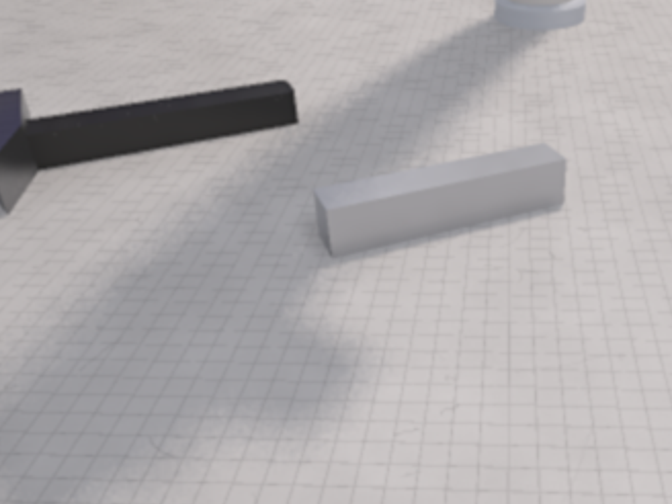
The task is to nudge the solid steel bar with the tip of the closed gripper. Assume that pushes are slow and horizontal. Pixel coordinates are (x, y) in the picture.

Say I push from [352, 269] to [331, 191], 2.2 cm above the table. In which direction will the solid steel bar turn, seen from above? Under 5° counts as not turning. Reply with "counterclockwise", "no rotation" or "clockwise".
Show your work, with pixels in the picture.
In the picture, it goes mostly up.
The center of mass is at [445, 196]. Projected to the push's height, it's at [444, 183].
The push's line passes left of the center of mass.
Pushing up, left of the center of mass, turns it clockwise.
Answer: clockwise
